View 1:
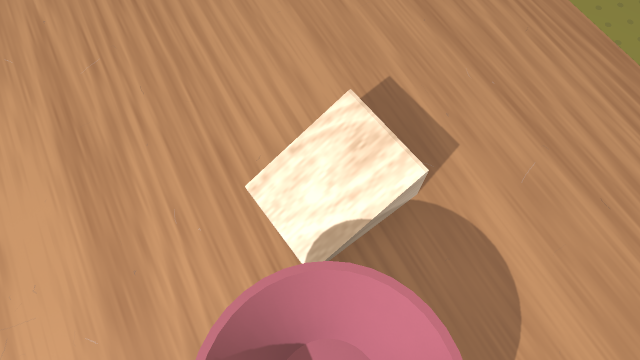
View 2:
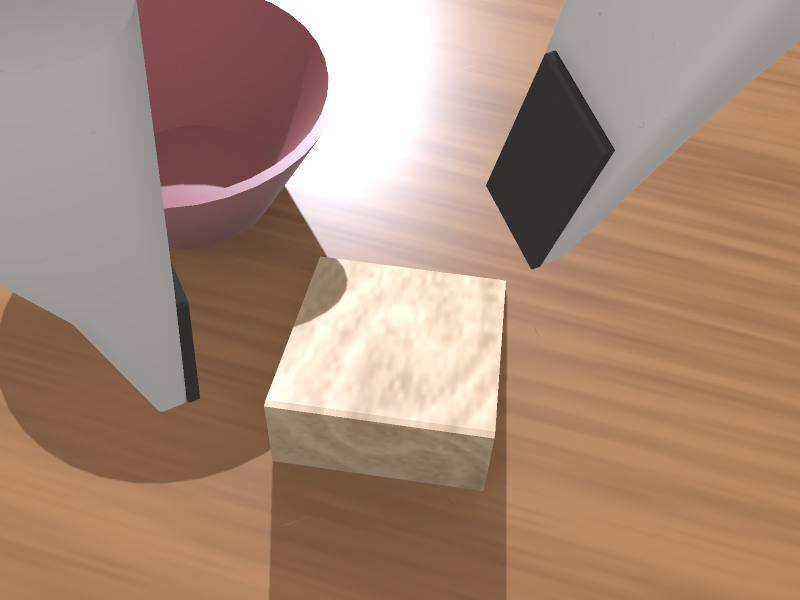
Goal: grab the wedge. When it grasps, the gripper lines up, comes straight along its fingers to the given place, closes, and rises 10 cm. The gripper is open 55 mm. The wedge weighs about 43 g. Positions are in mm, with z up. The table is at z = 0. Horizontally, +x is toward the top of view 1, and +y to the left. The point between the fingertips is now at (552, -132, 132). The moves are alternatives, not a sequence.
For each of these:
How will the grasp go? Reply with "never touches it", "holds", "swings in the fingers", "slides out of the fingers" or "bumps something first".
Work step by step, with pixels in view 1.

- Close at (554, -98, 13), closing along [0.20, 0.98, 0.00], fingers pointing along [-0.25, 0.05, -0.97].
Open fingertips: (320, 101) and (419, 117)
Their height above the table: 13 mm
Way in: clear.
The fingers overlap it by 16 mm from their tips.
They meet a corner or a slope.
That's too steep for friction to hold.
Answer: slides out of the fingers

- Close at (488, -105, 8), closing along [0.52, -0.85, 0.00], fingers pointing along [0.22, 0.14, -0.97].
Open fingertips: (342, 253) and (432, 197)
Their height above the table: 8 mm
Way in: a finger hits the bowl at (366, 268).
Answer: bumps something first
